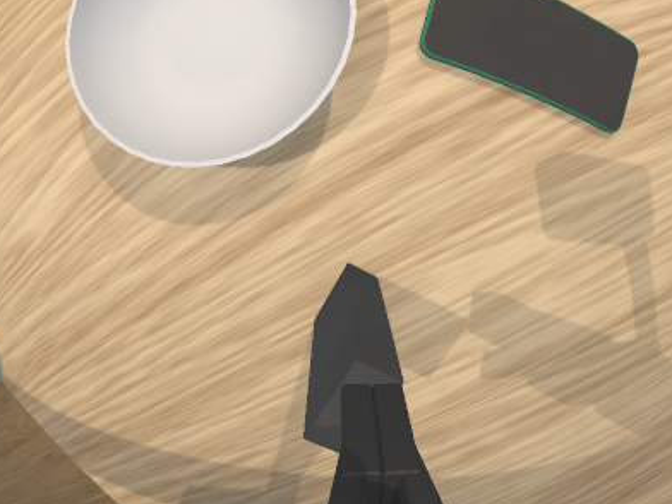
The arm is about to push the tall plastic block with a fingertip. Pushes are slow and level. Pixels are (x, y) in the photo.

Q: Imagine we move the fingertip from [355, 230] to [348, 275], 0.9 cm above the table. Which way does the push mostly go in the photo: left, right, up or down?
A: down

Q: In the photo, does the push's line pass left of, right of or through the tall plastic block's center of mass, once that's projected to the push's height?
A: Through it

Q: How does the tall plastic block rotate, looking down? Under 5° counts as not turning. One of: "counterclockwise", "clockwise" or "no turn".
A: no turn
